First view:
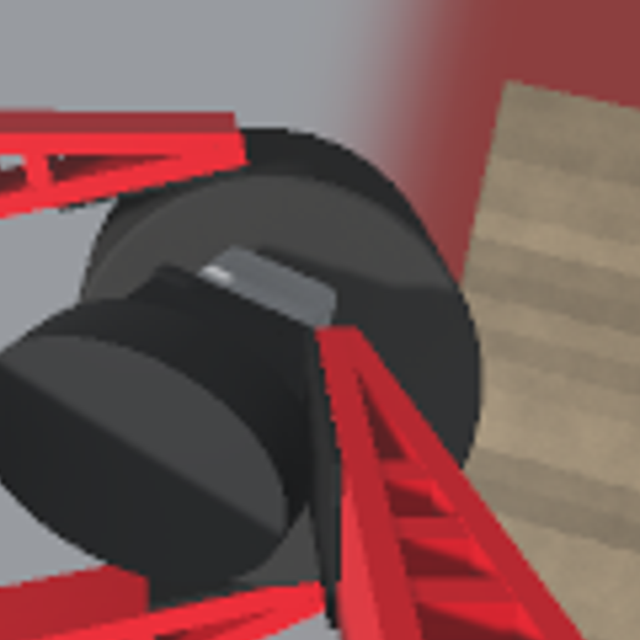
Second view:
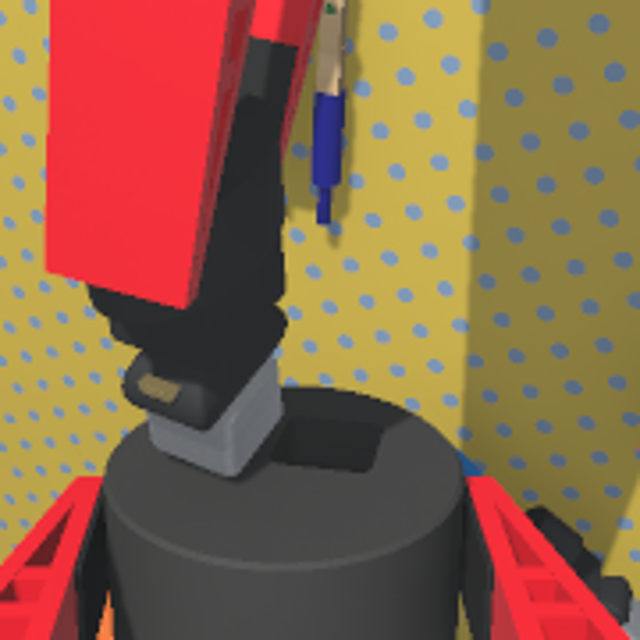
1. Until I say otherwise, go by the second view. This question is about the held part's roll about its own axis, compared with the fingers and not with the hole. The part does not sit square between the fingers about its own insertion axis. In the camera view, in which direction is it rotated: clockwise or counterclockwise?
Clockwise
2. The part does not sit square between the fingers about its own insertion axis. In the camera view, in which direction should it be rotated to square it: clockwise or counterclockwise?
Counterclockwise
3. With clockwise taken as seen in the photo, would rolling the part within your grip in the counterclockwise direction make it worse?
No
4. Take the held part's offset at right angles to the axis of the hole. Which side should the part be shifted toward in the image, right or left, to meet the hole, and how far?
Right, 17.5 mm
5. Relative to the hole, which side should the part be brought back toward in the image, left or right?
Right
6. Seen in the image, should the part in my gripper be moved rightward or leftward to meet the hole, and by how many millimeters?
Rightward, 17.5 mm
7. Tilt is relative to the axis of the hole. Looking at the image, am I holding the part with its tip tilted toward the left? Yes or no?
No
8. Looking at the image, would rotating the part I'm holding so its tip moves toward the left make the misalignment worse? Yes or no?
No
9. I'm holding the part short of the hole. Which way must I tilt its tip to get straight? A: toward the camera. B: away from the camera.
A
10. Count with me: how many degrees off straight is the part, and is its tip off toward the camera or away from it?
18.6 degrees, away from the camera.
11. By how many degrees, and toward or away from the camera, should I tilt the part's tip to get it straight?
18.6 degrees, toward the camera.
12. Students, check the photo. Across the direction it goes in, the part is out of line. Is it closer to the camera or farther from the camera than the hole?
Closer
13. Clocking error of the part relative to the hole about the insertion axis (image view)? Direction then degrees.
CW 17.3 deg
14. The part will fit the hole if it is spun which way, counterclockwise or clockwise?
counterclockwise
